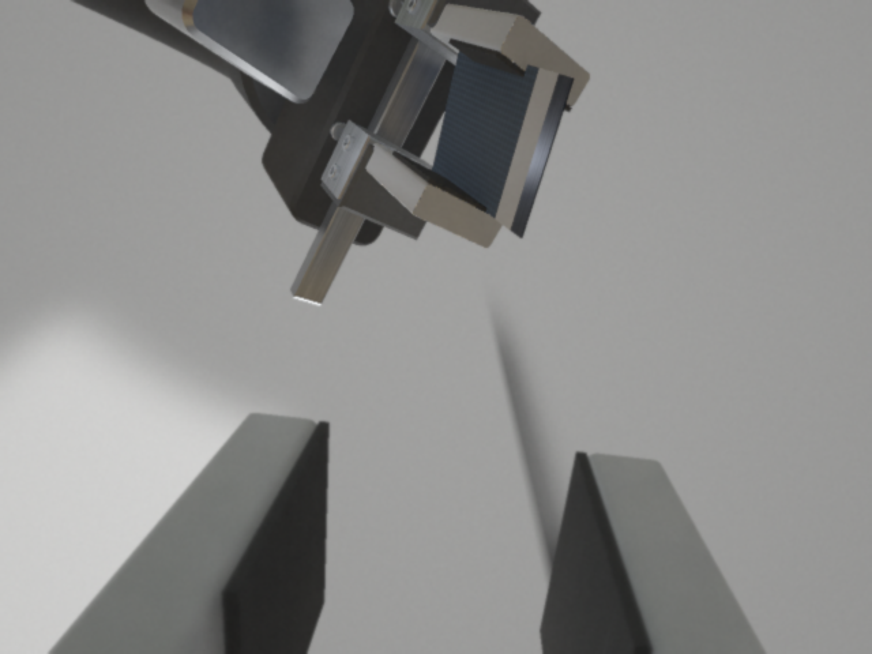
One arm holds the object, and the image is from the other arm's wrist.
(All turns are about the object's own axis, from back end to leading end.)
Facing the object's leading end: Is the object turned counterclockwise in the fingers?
Yes
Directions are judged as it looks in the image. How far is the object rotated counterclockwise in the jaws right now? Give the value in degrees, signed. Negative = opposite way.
18
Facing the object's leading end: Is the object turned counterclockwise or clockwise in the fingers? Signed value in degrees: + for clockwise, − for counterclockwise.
-18
